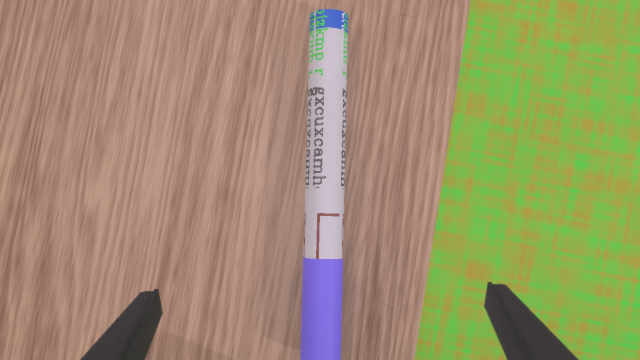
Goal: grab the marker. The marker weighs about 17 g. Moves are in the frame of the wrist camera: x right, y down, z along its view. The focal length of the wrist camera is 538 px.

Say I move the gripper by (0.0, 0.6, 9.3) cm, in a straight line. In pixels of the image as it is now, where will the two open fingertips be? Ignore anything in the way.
(234, 261) and (410, 258)

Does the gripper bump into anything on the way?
No
